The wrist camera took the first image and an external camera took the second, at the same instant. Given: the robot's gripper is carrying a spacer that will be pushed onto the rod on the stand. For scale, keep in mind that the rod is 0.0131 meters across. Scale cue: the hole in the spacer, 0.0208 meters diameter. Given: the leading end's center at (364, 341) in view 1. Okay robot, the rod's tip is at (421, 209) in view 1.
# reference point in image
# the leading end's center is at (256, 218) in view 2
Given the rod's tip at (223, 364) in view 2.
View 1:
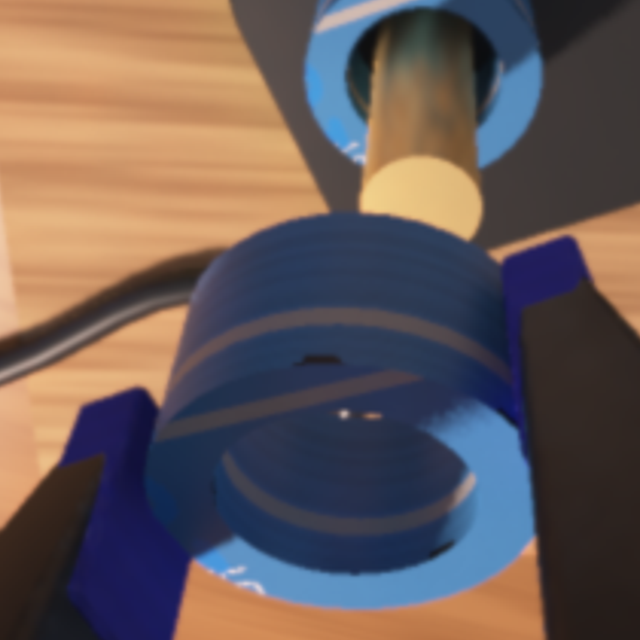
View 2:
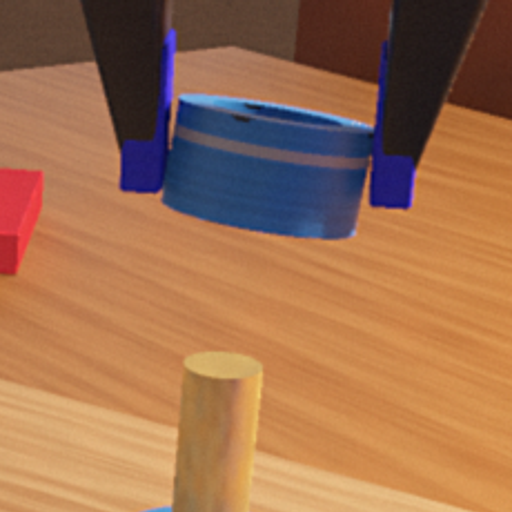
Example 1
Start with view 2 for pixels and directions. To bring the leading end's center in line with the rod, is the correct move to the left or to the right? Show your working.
Leading end at (256, 218), rod at (223, 364)
Gap along the axis ≈ 26.5 mm
Pushed straight on, it lands at (241, 375)
Its miss has a component of 19.2 px to the right
Scale that way ≈ 6.1 px/mm
Offset = 19.2 / 6.1 = 3.1 mm
Answer: left
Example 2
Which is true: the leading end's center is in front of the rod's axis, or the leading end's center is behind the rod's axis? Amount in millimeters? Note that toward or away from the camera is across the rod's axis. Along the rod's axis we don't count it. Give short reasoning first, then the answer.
View 2: leading end at (256, 218), rod at (223, 364)
View 1: leading end at (364, 341), rod at (421, 209)
Let g be the gap along the axis, d the offset away from view 2's camera, and s the offset to the right in view 2
s ≈ 3.2 mm
In view 2 it looks 23.5 mm out along the axis: 0.94 g + 0.33 d = 23.5
In view 1 it looks 11.8 mm out along the axis: 0.53 g + 0.76 d + 0.37 s = 11.8
Solving: g = 26.6 mm, d = -4.6 mm
Answer: in front, 4.6 mm
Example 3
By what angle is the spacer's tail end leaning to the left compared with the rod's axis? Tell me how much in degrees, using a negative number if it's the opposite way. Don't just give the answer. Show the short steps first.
Leading end at (256, 218)
10 mm back along its center line: (269, 155)
If it were straight, that would be at (262, 155)
The difference has a component of 6.2 px to the right
At about 6.43 px/mm, that's 6.2 / 6.43 = 1.0 mm
Its tail end leans asin(1.0 / 10) = 6° that way, so its leading end points to the left
Answer: -6
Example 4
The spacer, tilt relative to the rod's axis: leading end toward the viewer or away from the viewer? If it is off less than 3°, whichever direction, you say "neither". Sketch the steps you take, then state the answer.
If it were straight, the spacer would be seen about 75° from end-on
It's seen about 82° from end-on
Its tail end leans 82 - 75 = 7° away from the viewer, so its leading end points toward the viewer
Answer: toward
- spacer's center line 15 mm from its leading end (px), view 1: (348, 482)
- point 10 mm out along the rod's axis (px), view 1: (420, 261)
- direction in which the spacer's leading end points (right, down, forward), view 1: [0.00, -0.62, 0.79]
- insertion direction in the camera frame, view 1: [-0.04, -0.49, 0.87]
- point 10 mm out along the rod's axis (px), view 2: (228, 307)
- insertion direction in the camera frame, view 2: [-0.04, 0.91, 0.41]
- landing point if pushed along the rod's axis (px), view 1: (377, 187)
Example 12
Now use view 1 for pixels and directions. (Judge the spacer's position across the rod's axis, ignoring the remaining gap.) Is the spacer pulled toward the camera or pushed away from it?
pulled
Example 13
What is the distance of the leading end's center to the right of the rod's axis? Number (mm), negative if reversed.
-4.9
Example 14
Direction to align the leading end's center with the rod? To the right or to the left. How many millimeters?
right, 4.9 mm
